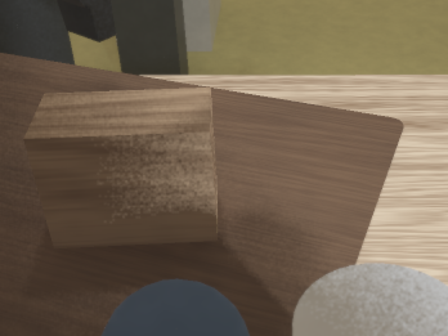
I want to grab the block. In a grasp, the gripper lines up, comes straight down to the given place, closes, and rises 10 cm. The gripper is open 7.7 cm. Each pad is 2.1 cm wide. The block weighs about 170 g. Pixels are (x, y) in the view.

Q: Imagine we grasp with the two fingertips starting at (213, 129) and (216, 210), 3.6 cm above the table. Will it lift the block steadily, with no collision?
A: Yes.
